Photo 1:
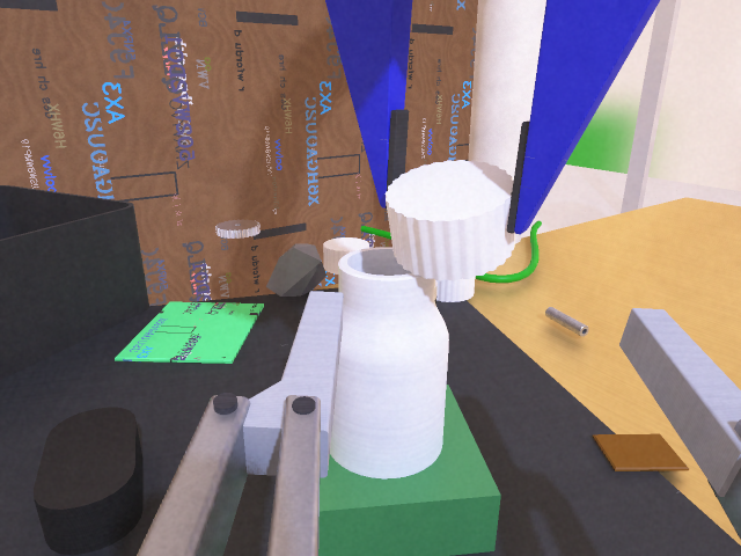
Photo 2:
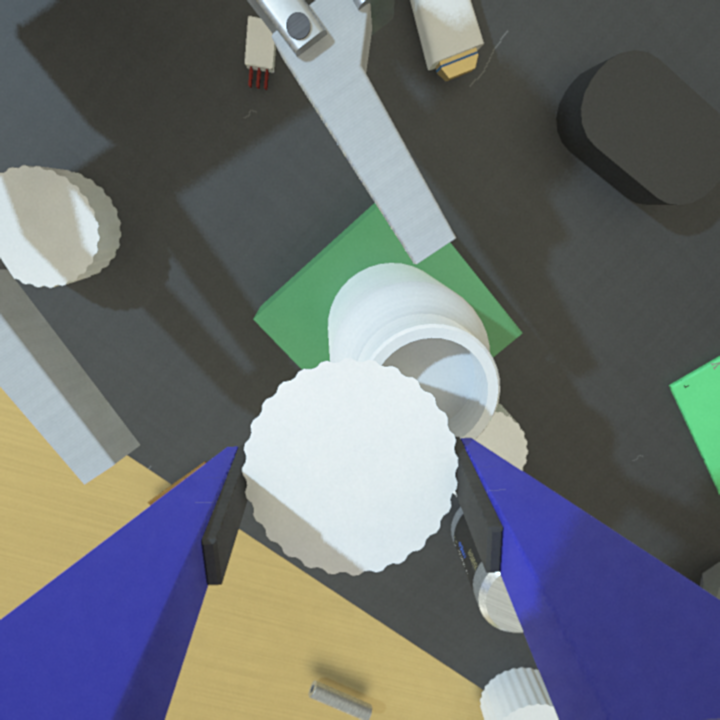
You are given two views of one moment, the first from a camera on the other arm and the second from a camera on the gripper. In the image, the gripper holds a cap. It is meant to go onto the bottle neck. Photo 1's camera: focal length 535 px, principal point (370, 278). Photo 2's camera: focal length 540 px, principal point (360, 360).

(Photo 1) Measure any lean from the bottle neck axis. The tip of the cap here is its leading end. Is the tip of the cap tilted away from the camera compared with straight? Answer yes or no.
yes

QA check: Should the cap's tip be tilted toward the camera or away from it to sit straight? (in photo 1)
The tip should be tilted 16° toward the camera.

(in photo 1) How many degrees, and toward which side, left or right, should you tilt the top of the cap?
7 degrees, right

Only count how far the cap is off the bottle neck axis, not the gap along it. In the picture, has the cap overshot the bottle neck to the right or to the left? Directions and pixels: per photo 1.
It has overshot to the right.
